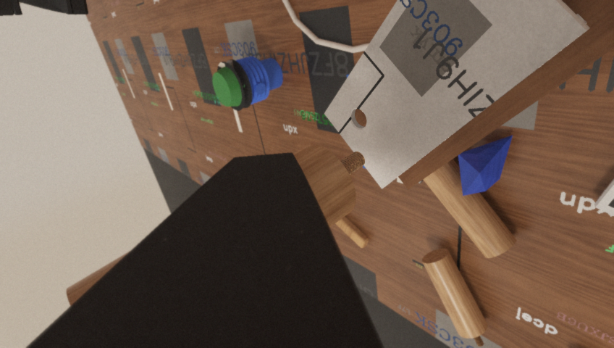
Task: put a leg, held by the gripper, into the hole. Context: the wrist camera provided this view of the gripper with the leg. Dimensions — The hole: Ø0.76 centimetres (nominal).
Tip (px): x=359, y=158
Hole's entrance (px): x=357, y=119
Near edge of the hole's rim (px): x=364, y=115
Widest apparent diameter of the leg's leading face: 16 px
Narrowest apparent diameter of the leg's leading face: 10 px
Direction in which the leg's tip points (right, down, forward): [0.73, -0.46, 0.51]
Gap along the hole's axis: 8.1 mm
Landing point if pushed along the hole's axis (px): x=373, y=149

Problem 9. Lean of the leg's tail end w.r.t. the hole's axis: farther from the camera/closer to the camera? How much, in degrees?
Farther, 1°

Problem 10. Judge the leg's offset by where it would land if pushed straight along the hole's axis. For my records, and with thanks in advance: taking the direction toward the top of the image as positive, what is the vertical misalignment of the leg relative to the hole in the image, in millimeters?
-12.9 mm

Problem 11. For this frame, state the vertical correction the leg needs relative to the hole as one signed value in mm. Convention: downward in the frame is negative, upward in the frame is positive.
+12.9 mm

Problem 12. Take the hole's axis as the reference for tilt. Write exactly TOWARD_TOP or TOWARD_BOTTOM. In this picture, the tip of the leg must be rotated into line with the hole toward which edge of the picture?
TOWARD_BOTTOM

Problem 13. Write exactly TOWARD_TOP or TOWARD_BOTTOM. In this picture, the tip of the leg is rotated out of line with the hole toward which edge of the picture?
TOWARD_TOP
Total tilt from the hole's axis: 3°
